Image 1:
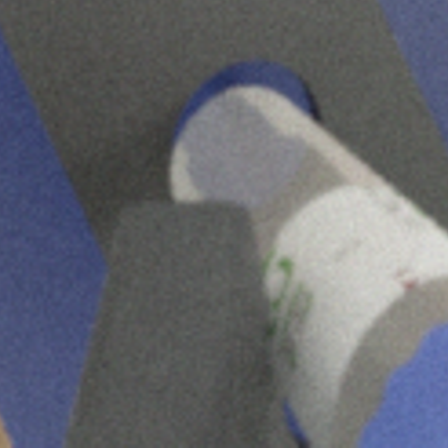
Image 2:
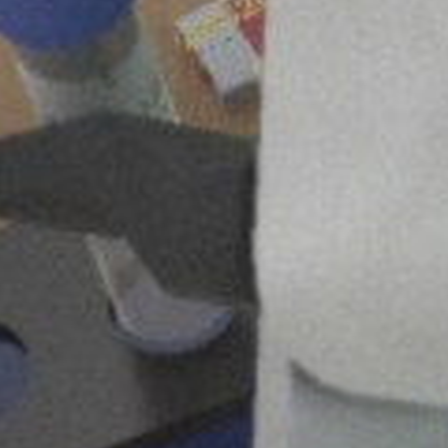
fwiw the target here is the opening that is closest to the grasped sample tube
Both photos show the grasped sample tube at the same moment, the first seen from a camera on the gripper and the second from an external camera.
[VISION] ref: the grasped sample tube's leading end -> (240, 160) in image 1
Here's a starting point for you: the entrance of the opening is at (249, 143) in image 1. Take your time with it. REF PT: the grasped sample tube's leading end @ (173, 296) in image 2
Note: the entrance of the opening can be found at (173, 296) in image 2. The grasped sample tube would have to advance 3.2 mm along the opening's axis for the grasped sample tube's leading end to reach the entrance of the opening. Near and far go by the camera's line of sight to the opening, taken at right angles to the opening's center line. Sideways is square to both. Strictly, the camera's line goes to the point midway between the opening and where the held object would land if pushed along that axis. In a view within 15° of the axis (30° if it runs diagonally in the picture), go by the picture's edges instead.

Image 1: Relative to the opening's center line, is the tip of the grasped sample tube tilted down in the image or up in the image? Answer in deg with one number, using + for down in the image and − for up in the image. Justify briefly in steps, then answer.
Tip at (240, 160)
50 mm back along its center line: (384, 334)
If it were straight, that would be at (384, 334)
The difference has a component of 0.0 px down in the image
At about 14.64 px/mm, that's 0.0 / 14.64 = 0.0 mm
Its tail end leans asin(0.0 / 50) = 0° that way
=> 0
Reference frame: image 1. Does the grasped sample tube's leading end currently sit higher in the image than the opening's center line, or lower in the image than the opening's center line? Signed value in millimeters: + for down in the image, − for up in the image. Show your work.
Tip at (240, 160), opening at (249, 143)
Gap along the axis ≈ 3.2 mm
Pushed straight in, it lands at (234, 153)
Its miss has a component of 8.6 px down in the image
Scale that way ≈ 9.05 px/mm
Offset = 8.6 / 9.05 = 1.0 mm
=> 1.0
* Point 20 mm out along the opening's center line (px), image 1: (293, 191)
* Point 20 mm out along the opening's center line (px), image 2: (145, 219)
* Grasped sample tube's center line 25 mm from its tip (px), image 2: (137, 197)
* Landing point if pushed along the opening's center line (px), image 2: (178, 308)
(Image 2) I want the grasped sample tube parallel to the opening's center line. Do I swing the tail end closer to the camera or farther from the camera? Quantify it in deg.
0°
